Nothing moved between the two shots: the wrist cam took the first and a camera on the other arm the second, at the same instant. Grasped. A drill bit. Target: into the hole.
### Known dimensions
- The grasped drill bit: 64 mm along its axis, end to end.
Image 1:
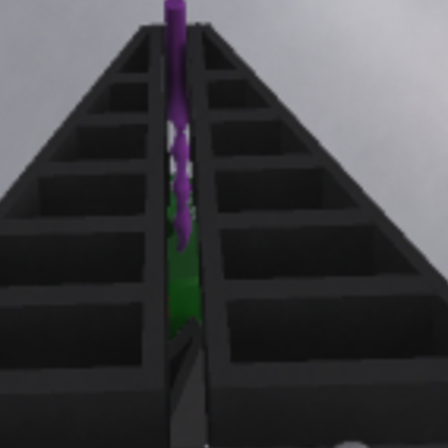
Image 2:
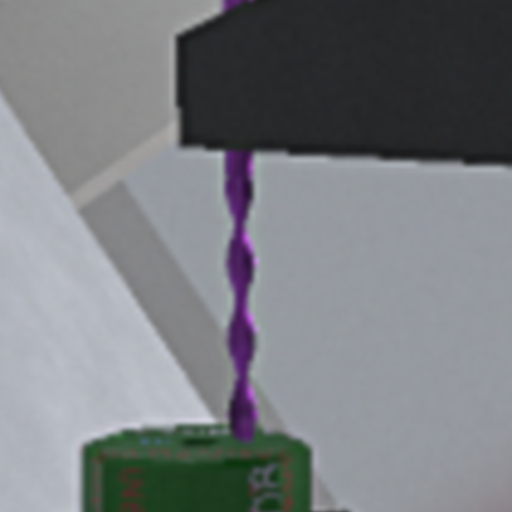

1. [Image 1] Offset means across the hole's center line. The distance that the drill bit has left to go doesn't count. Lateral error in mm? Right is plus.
4.1 mm
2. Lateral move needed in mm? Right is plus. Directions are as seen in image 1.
-4.1 mm
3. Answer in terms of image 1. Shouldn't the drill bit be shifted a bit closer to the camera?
No
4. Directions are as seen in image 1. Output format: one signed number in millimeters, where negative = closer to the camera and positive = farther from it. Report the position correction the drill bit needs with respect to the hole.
4.3
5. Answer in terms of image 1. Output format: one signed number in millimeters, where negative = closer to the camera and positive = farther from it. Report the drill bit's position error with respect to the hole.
-4.3
